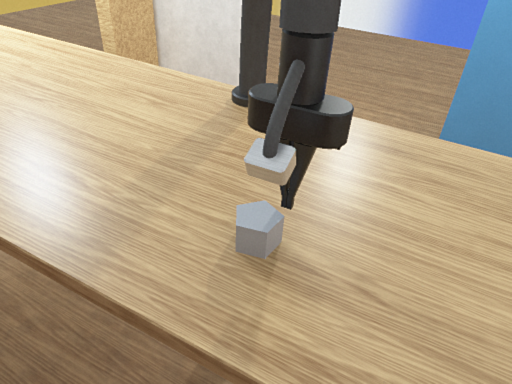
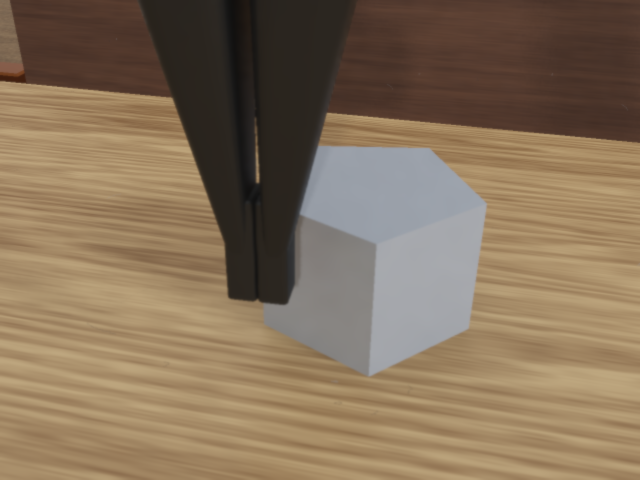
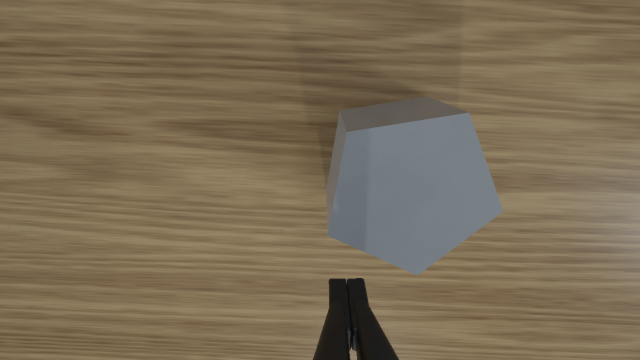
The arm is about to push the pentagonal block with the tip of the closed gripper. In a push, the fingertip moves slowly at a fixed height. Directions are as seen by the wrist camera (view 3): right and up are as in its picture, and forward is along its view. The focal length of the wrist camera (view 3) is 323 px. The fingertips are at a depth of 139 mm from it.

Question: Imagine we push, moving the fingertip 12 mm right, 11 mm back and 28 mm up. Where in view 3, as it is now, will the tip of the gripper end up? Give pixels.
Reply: [380, 225]

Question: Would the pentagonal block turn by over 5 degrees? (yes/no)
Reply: no
